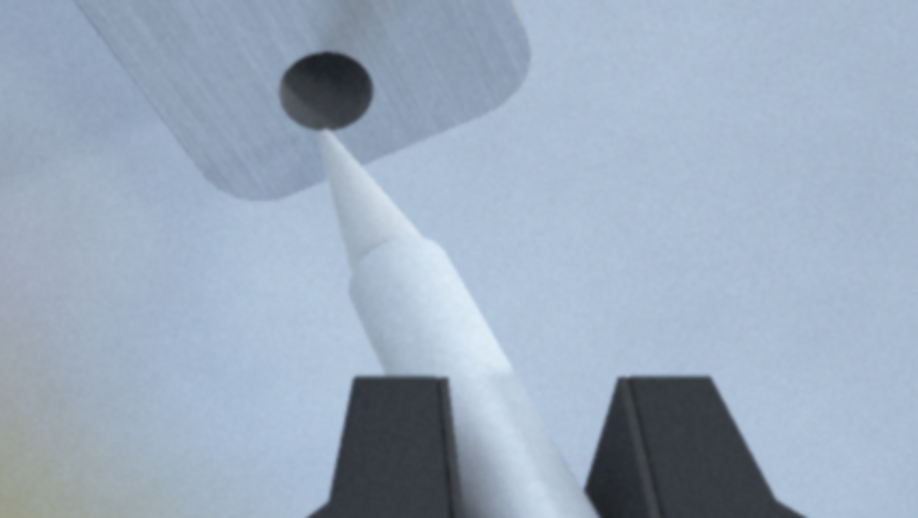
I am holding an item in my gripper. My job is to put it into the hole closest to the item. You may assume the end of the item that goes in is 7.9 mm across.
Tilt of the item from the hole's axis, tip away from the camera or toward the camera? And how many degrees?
6° away
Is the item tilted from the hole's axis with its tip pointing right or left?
left
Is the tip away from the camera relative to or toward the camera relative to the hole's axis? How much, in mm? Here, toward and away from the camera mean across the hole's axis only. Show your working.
Tip at (324, 136), hole at (326, 92)
Gap along the axis ≈ 1.9 mm
Pushed straight in, it lands at (324, 125)
Its miss has a component of 32.4 px away from the camera
Scale that way ≈ 8.02 px/mm
Offset = 32.4 / 8.02 = 4.0 mm
Final answer: 4.0 mm away
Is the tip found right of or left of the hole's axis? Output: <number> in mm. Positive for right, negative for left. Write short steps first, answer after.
Tip at (324, 136), hole at (326, 92)
Gap along the axis ≈ 1.9 mm
Pushed straight in, it lands at (324, 125)
Its miss has a component of 3.1 px left
Scale that way ≈ 9.69 px/mm
Offset = 3.1 / 9.69 = 0.3 mm
Final answer: -0.3
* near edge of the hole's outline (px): (324, 51)
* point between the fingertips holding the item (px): (516, 451)
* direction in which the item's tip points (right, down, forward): [-0.24, -0.66, 0.71]
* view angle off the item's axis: 34°
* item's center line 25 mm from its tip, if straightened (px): (330, 308)
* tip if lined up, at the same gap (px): (326, 103)
